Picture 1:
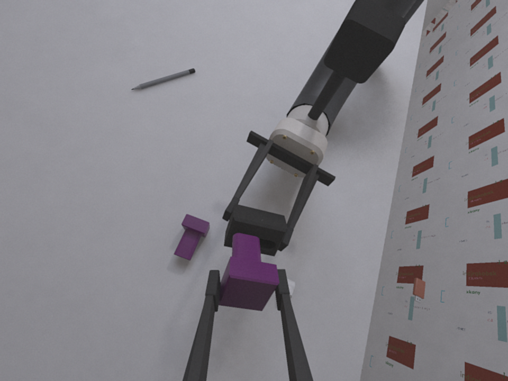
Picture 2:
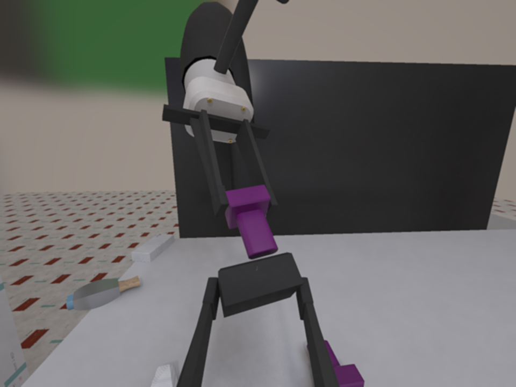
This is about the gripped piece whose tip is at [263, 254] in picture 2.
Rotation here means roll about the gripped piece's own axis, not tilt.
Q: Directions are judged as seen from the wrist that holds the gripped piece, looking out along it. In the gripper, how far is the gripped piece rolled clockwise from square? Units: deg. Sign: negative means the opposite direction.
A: 17
